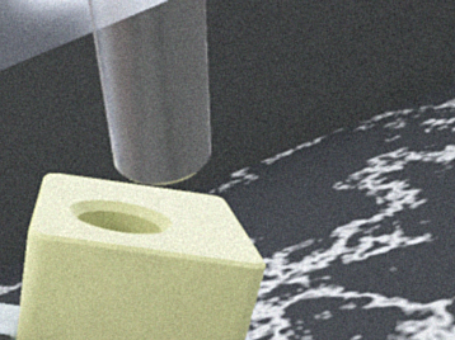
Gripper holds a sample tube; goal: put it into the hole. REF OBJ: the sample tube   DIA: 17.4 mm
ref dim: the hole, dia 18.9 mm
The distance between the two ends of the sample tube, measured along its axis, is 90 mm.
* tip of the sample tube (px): (162, 158)
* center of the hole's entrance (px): (120, 215)
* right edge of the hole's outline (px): (163, 223)
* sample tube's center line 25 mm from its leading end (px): (148, 23)
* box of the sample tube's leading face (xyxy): [119, 134, 206, 184]
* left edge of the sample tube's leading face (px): (120, 160)
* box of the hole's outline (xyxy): [78, 202, 163, 230]
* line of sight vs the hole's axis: 73°
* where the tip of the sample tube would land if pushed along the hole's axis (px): (145, 248)
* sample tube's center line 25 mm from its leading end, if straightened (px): (191, 9)
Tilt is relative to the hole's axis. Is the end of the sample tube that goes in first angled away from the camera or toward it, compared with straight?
away
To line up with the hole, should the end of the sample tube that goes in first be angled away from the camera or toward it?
toward
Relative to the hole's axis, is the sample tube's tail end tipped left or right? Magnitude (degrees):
left, 14°
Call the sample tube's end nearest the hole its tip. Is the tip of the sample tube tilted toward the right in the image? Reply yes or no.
yes
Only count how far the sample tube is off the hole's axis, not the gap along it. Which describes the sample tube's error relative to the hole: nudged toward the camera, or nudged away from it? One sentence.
It's nudged toward the camera.
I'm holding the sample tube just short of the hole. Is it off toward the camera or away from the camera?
It's off toward the camera.
